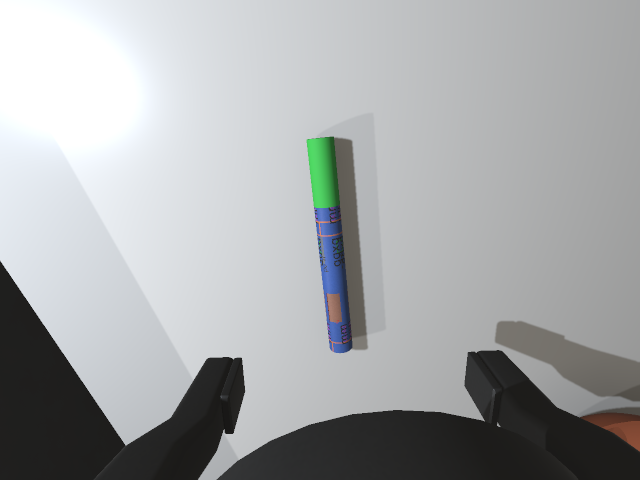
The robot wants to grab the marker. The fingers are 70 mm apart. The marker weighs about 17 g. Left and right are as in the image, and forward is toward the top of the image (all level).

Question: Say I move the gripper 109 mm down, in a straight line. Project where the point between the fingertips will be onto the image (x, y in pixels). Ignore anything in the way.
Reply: (336, 257)

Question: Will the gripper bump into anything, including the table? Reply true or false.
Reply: false

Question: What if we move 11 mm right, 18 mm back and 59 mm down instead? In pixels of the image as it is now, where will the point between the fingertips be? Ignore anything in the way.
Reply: (363, 325)

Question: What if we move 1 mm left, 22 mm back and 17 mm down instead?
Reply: (346, 392)

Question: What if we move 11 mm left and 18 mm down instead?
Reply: (318, 340)

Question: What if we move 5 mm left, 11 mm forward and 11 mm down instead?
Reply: (337, 324)

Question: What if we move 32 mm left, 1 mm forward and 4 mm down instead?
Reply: (255, 361)

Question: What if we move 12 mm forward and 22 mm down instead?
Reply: (349, 305)
